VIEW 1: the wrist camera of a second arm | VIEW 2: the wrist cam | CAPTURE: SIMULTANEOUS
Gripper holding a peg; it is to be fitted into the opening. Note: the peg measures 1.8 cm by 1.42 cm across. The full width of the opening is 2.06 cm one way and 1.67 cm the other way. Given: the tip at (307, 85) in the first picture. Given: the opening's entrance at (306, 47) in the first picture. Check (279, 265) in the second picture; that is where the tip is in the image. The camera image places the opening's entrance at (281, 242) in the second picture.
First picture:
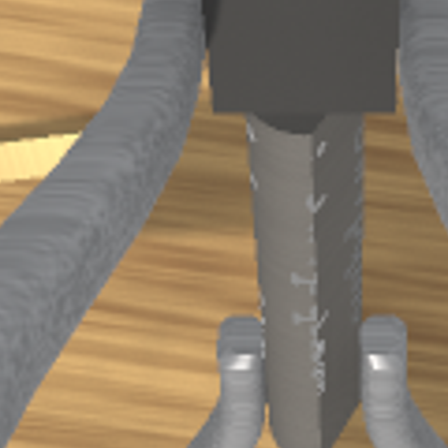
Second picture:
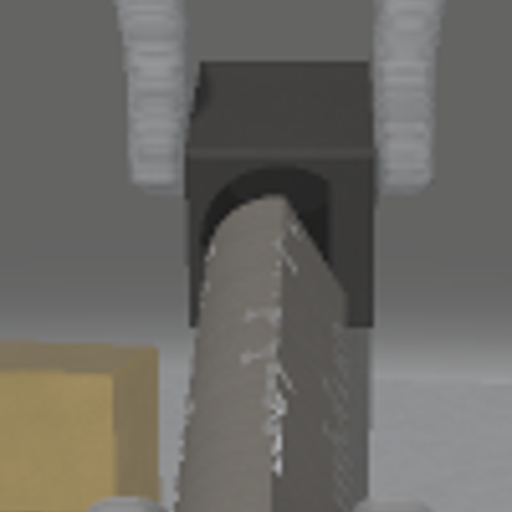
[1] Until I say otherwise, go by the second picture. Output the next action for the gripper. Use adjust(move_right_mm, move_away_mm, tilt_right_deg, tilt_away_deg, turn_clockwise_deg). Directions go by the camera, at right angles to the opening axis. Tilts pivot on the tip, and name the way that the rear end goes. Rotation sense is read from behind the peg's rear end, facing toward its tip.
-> adjust(0.1, 0.0, 0, 0, 30)
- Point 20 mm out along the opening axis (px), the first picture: (309, 139)
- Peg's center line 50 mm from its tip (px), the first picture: (313, 285)
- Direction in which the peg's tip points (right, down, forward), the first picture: [0.00, -0.74, -0.68]
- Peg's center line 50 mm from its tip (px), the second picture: (270, 452)
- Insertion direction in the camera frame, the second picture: [-0.03, -0.47, 0.88]
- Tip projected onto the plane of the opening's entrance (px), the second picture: (280, 242)
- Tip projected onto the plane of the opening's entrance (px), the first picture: (306, 47)
